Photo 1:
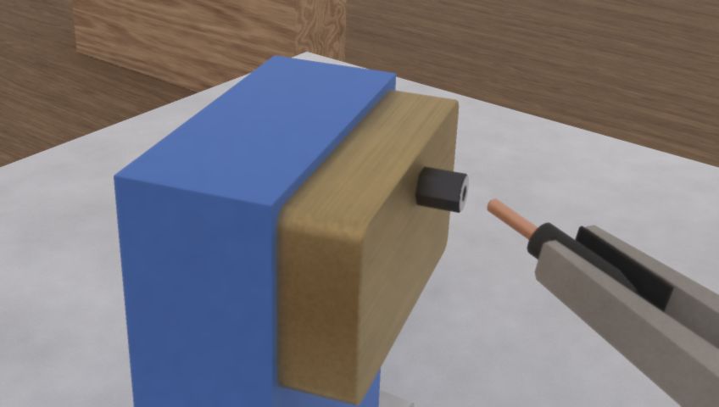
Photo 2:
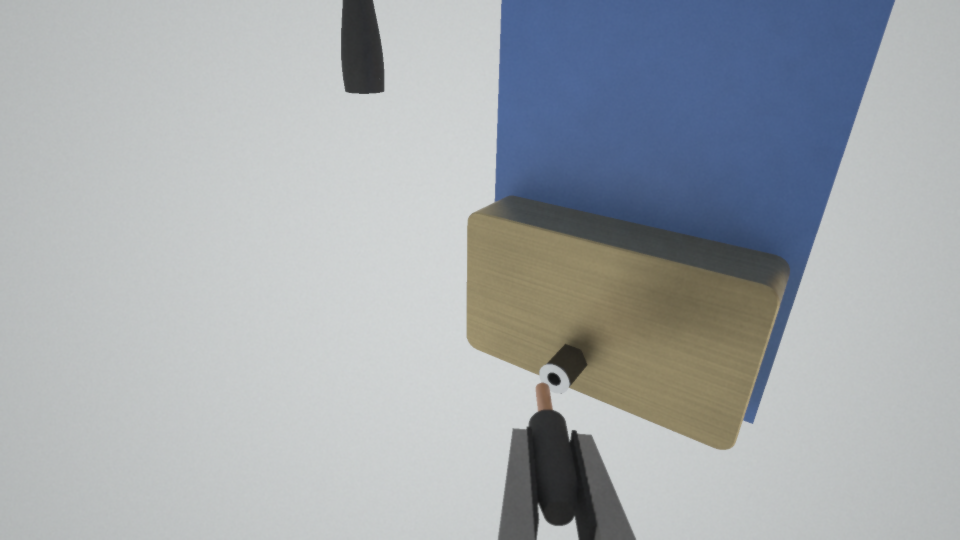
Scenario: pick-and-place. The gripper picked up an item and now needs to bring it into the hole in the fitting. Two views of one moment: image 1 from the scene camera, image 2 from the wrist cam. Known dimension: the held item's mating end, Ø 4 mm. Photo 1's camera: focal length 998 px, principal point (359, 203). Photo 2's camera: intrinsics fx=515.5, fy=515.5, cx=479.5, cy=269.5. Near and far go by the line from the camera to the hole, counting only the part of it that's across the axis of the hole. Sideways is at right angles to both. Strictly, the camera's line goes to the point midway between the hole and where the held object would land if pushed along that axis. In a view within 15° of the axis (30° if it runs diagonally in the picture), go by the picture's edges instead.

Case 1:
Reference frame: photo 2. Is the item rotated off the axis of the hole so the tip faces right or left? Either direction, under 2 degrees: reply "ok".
left

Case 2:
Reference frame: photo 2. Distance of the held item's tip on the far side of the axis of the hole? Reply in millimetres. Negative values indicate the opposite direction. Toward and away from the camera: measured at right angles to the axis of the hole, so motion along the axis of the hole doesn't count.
-1.5

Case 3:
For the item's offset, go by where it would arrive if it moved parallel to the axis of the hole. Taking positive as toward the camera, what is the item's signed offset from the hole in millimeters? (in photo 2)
+1.5 mm

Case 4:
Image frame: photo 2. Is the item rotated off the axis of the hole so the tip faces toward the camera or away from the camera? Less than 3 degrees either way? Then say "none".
away

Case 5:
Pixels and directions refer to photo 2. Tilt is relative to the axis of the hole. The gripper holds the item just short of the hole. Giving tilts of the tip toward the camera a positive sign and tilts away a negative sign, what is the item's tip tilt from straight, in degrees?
-23.2°
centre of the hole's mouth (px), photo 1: (464, 193)
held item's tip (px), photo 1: (490, 203)
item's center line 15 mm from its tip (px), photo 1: (531, 232)
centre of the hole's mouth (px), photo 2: (554, 379)
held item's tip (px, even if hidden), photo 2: (542, 387)
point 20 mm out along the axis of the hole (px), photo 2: (520, 417)
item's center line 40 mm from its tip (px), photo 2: (555, 488)
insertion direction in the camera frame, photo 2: [0.56, -0.36, 0.74]
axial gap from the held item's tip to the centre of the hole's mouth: 7.5 mm
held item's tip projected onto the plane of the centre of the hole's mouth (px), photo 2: (554, 374)
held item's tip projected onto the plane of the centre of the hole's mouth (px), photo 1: (463, 199)
